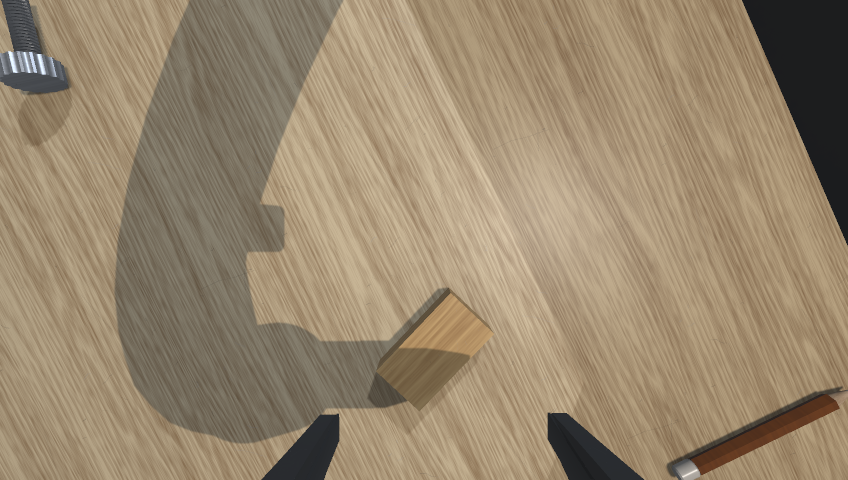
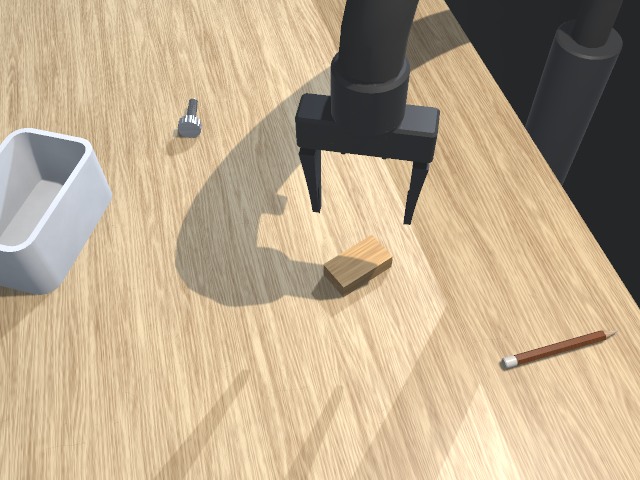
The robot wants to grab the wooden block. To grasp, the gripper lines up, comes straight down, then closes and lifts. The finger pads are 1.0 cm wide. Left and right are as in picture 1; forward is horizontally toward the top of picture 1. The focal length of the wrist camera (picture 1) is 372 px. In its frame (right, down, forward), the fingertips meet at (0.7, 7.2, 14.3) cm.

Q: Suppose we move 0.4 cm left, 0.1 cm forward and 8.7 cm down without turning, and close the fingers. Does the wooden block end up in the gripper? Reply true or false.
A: true
